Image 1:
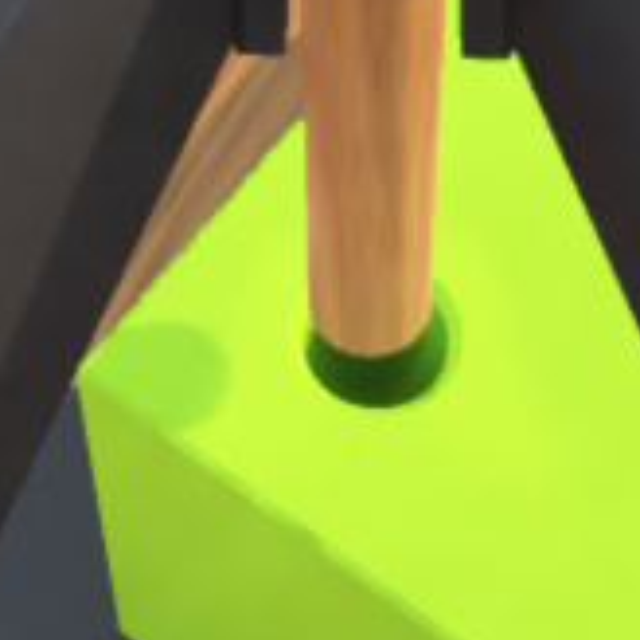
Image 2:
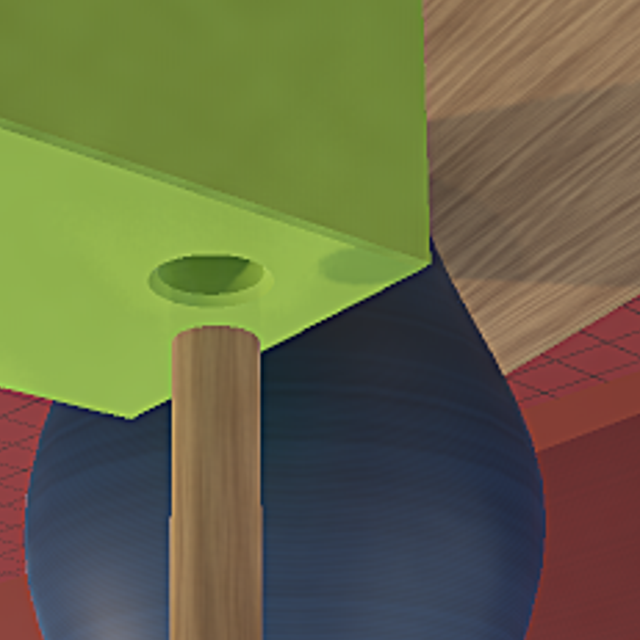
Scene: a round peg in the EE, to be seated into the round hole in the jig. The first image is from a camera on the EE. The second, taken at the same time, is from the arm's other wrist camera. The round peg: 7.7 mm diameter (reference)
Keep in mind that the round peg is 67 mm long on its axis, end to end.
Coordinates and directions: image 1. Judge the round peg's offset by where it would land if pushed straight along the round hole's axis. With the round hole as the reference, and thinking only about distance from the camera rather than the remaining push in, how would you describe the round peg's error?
Closer to the camera than the target
